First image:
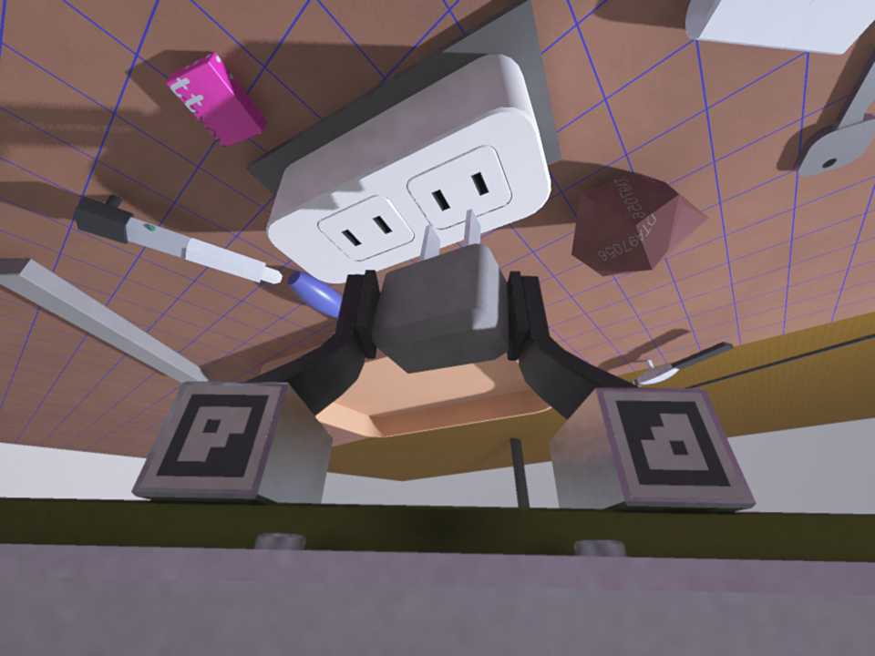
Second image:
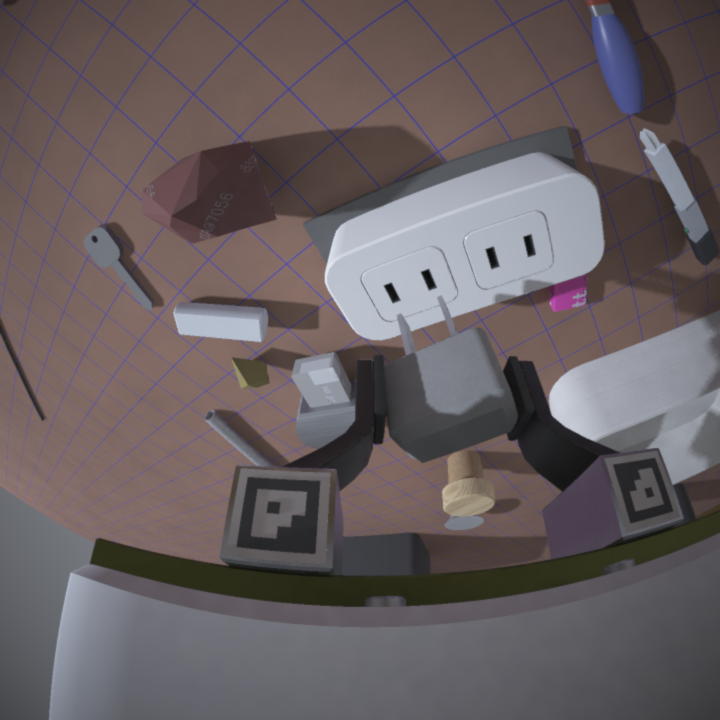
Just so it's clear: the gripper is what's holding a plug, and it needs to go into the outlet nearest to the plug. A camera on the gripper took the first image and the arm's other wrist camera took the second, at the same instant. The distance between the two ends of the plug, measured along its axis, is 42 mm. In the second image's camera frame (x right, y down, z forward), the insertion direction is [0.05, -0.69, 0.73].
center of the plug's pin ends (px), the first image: [453, 225]
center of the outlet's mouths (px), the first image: [460, 192]
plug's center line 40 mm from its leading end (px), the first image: [437, 345]
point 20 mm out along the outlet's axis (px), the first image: [464, 241]
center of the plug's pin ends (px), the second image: [422, 311]
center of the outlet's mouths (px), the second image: [410, 286]
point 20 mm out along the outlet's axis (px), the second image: [415, 324]
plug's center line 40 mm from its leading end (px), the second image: [457, 429]
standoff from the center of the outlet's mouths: 13.7 mm
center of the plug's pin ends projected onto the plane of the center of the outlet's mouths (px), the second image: [418, 286]
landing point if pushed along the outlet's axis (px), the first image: [451, 193]

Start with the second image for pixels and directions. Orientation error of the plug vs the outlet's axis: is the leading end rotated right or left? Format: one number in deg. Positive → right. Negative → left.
-6

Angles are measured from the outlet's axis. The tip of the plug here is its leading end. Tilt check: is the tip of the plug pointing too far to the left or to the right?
left

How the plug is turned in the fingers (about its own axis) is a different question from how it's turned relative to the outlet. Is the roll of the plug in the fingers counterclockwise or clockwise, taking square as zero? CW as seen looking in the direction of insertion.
counterclockwise

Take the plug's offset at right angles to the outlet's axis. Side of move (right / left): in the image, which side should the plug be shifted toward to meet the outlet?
Left

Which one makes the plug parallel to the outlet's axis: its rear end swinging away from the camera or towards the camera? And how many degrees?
towards, 6°

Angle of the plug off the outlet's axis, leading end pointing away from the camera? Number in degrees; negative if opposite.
-6

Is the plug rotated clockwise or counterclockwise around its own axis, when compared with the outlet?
counterclockwise
